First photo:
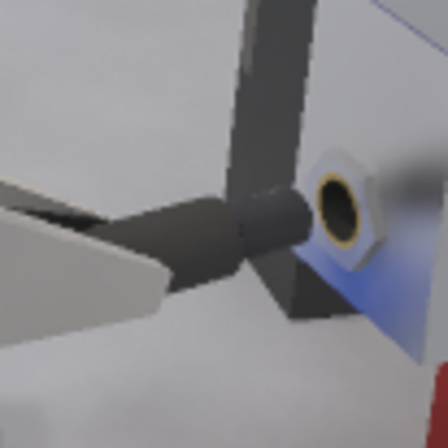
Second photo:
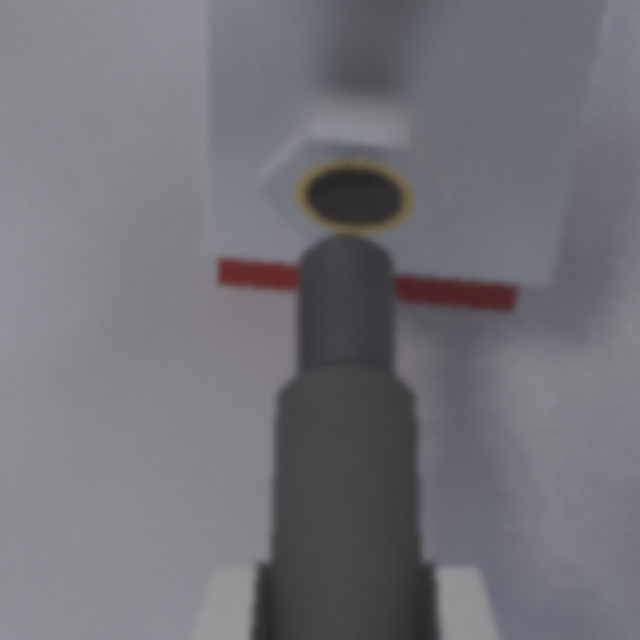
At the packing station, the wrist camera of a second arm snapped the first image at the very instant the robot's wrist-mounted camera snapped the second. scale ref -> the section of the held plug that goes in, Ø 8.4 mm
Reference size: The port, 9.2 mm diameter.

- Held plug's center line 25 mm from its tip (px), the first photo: (152, 254)
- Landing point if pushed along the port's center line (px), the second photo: (351, 192)
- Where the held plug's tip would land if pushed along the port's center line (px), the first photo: (337, 205)
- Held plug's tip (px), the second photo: (346, 253)
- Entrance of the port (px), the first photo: (338, 210)
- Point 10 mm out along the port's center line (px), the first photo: (278, 223)
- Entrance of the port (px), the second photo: (354, 197)
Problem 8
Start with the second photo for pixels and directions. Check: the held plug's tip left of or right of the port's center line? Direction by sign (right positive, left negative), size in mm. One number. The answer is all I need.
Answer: 0
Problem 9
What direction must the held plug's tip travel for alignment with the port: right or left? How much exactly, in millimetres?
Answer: 0 mm
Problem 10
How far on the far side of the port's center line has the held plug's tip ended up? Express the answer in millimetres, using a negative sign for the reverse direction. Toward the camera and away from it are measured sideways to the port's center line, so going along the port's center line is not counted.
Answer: -1
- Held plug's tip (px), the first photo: (300, 213)
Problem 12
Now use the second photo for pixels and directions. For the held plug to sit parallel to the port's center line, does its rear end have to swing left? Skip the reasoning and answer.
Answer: Yes
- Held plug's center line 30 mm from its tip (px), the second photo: (346, 607)
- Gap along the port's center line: 6 mm
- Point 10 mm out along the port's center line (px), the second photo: (346, 295)
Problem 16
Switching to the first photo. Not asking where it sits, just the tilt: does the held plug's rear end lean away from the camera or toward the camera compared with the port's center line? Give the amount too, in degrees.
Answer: Toward, 3 degrees
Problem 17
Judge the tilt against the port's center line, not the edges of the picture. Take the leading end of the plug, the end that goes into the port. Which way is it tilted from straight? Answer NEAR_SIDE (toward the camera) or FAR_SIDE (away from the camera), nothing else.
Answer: FAR_SIDE
